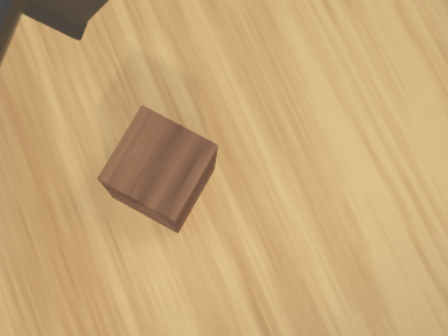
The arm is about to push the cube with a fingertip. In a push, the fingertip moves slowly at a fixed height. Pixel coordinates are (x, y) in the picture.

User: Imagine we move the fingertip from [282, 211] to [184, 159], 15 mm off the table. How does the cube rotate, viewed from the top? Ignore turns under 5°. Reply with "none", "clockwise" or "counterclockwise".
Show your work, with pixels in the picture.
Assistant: In the picture, it goes mostly left.
The center of mass is at [161, 173].
The push's line passes above the center of mass.
Pushing left, above the center of mass, turns it counterclockwise.
Answer: counterclockwise
